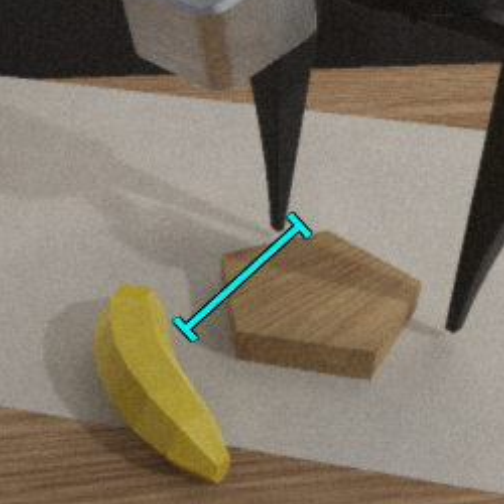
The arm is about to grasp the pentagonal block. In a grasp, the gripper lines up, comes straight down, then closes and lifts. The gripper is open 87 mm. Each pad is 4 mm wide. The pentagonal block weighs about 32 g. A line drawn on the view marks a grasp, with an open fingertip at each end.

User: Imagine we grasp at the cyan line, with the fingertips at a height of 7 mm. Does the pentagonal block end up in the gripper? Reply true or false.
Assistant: false
